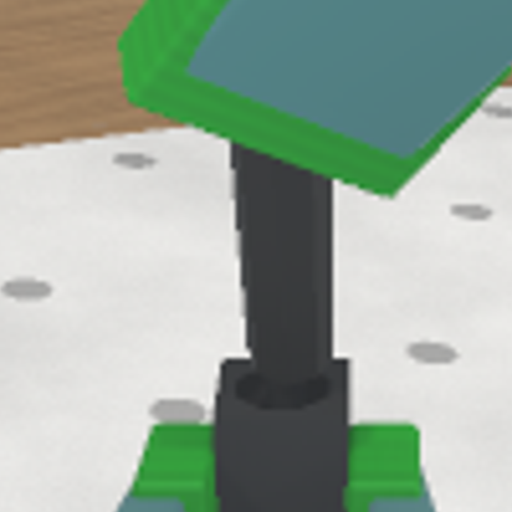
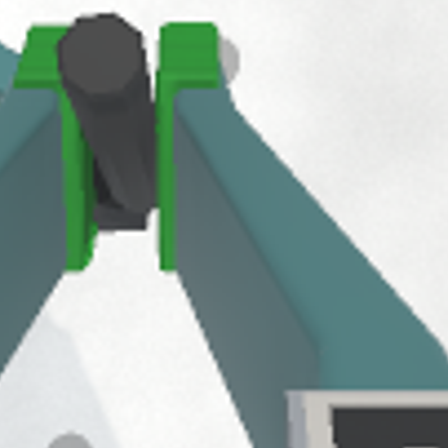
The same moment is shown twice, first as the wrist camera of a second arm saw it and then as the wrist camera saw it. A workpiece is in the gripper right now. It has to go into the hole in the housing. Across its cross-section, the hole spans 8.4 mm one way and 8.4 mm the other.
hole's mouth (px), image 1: (282, 387)
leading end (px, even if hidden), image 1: (290, 353)
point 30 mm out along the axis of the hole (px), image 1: (271, 50)
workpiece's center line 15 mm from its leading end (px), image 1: (285, 244)
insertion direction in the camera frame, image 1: [0.00, 0.84, 0.54]
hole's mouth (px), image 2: (115, 176)
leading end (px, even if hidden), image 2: (140, 185)
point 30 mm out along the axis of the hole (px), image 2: (223, 160)
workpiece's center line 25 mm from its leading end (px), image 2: (131, 154)
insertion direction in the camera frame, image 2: [-0.45, 0.09, 0.89]
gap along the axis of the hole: 2.0 mm
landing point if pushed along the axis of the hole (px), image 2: (134, 186)
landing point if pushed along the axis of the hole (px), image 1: (291, 373)
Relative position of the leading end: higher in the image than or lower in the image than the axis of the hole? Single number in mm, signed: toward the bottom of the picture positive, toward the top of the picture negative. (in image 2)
+1.6
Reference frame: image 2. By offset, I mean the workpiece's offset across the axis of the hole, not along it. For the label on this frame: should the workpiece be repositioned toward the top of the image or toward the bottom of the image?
Top
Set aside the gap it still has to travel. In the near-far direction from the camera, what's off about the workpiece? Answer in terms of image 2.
It's too far from the camera.
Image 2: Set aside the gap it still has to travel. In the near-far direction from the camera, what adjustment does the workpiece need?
Move it nearer the camera.
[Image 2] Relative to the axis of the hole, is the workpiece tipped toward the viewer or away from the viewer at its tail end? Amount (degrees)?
27° toward
